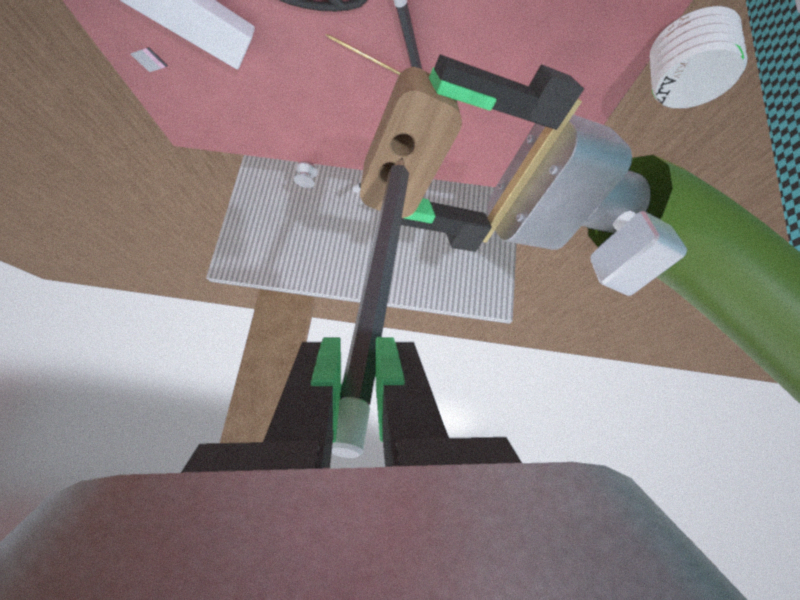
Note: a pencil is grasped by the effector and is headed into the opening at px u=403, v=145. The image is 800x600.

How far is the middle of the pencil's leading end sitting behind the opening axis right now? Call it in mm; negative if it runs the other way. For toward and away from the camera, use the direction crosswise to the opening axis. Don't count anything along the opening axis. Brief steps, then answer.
Leading end at (401, 158), opening at (403, 145)
Gap along the axis ≈ 1.2 mm
Pushed straight in, it lands at (401, 157)
Its miss has a component of 11.5 px away from the viewer
Scale that way ≈ 1.91 px/mm
Offset = 11.5 / 1.91 = 6.0 mm
So: 6.0
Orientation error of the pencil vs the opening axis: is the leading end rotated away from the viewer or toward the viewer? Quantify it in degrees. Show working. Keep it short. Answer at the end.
Leading end at (401, 158)
50 mm back along its center line: (389, 222)
If it were straight, that would be at (401, 215)
The difference has a component of 8.6 px away from the viewer
At about 1.98 px/mm, that's 8.6 / 1.98 = 4.3 mm
Its rear end leans asin(4.3 / 50) = 5° that way, so its leading end points toward the viewer
So: toward, 5°
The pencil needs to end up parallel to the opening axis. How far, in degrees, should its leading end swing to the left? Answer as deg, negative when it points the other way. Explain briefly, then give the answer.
Leading end at (401, 158)
50 mm back along its center line: (389, 222)
If it were straight, that would be at (401, 215)
The difference has a component of 12.7 px to the left
At about 2.35 px/mm, that's 12.7 / 2.35 = 5.4 mm
Its rear end leans asin(5.4 / 50) = 6° that way, so its leading end points to the right
So: 6
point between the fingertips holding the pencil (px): (358, 362)
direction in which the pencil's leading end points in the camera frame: [0.12, -0.77, 0.62]
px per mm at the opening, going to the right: 2.0
